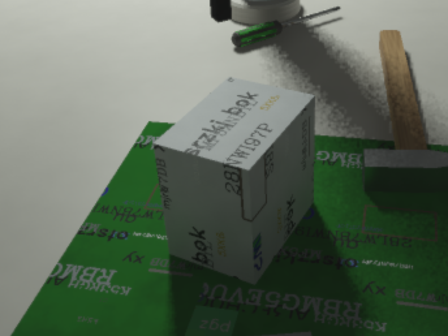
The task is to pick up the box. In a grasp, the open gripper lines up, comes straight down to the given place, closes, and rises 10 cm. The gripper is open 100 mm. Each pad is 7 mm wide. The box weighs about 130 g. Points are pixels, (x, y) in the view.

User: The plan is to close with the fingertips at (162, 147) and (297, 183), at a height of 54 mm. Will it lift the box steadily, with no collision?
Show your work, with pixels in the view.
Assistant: Way in: clear.
The fingers overlap it by 35 mm from their tips.
Width at the pads: 64 mm
Once gripped, the pads press on it head-on.
Weight: about 130 g
Center of mass: (241, 175), 5 mm horizontally from the middle of where it's gripped
The pads can hold that.
Answer: Yes.
